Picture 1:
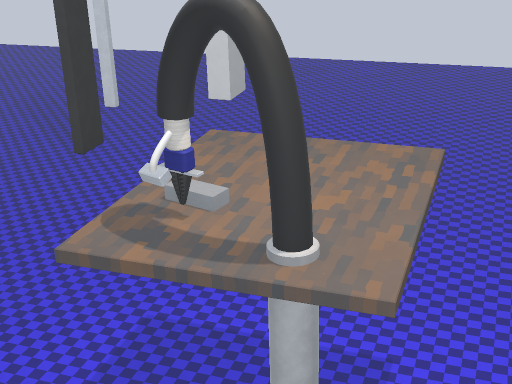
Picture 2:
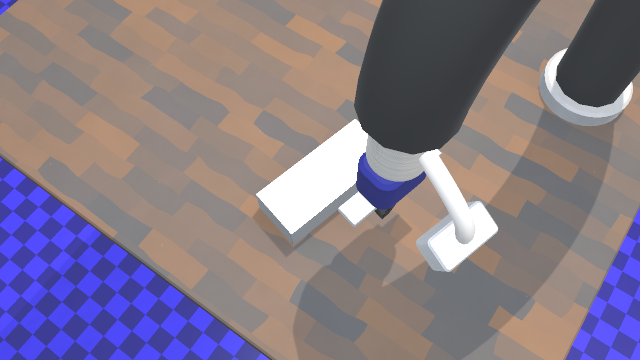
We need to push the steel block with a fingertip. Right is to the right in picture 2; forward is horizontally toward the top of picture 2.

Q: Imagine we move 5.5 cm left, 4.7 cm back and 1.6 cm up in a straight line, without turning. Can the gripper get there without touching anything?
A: Yes.
